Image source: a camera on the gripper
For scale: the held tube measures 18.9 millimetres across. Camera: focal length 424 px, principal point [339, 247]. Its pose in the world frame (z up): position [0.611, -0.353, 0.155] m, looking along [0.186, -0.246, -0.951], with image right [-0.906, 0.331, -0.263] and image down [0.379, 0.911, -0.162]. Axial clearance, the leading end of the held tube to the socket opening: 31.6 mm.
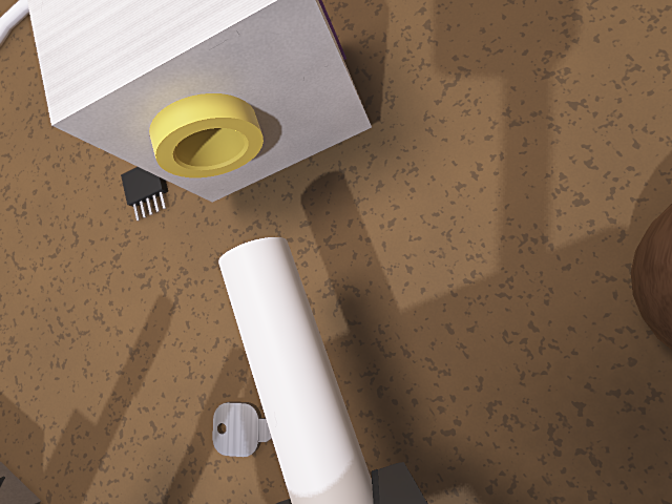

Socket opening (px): [211, 150]
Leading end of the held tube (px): [253, 252]
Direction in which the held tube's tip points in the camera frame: [-0.35, -0.90, 0.25]
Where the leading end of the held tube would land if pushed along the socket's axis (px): [222, 151]

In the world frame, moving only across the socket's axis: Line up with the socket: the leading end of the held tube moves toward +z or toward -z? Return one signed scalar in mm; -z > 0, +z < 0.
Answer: -3.0

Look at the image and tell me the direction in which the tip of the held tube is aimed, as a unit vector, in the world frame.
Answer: [0.02, -1.00, 0.00]

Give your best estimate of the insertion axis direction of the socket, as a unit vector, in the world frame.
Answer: [0.00, -1.00, 0.00]

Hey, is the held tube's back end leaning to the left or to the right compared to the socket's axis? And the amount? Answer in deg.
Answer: 1° right

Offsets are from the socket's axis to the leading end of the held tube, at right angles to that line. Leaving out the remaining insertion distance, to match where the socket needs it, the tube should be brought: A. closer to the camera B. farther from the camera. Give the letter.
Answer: A

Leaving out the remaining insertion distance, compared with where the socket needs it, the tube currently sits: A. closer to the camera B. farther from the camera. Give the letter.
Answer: B
